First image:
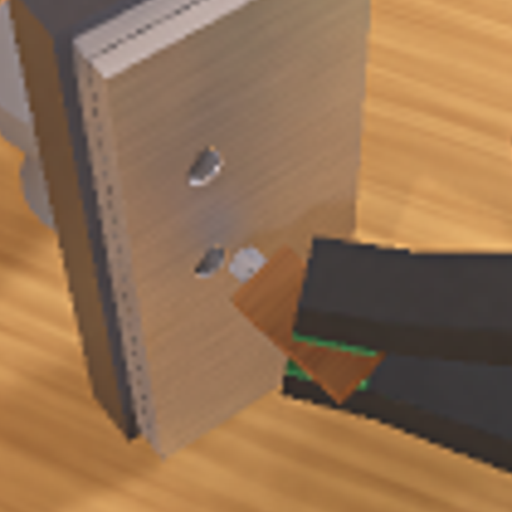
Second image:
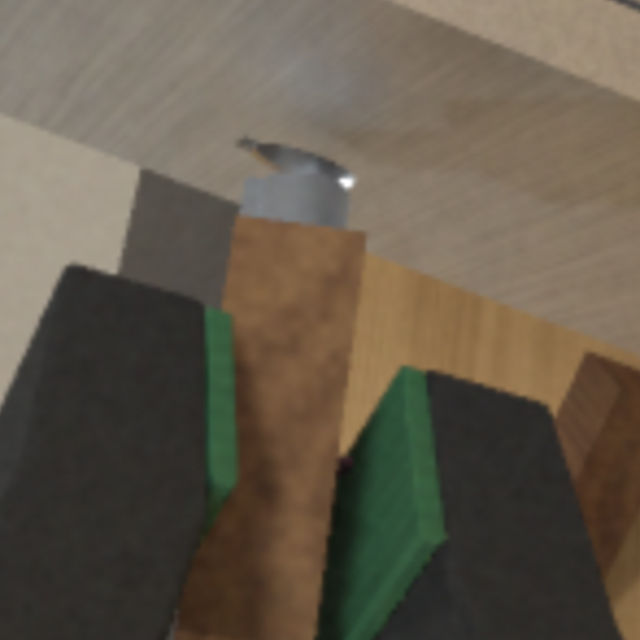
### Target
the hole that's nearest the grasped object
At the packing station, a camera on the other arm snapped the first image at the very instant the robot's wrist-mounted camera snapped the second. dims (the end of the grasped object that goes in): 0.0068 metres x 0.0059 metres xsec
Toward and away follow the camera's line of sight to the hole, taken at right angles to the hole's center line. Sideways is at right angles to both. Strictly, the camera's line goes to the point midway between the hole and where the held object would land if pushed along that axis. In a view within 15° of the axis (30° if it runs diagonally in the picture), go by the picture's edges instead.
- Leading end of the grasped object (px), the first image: x=240, y=258
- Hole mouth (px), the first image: x=211, y=263
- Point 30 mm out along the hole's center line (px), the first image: x=314, y=380
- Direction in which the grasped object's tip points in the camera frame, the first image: [-0.70, -0.60, 0.39]
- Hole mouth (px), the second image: x=302, y=165
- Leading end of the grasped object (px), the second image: x=305, y=188
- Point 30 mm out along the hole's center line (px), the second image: x=164, y=599
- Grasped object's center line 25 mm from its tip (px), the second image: x=252, y=569
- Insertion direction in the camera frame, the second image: [0.30, -0.95, 0.10]
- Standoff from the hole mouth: 2.6 mm
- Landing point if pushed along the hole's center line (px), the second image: x=317, y=150
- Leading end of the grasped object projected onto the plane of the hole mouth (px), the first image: x=232, y=249
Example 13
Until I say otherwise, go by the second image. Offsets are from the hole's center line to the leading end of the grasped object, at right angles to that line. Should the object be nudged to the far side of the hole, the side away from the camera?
Yes
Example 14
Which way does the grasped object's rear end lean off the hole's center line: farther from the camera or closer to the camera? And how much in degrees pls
Closer, 7°
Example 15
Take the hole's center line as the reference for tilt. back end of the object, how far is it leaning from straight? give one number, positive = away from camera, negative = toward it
-7°
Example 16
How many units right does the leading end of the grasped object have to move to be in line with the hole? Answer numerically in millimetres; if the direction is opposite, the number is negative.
-0.6
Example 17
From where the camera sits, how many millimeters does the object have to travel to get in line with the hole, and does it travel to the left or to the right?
0.6 mm, to the left
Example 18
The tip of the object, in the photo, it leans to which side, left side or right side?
left
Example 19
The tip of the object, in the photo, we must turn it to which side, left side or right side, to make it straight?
right
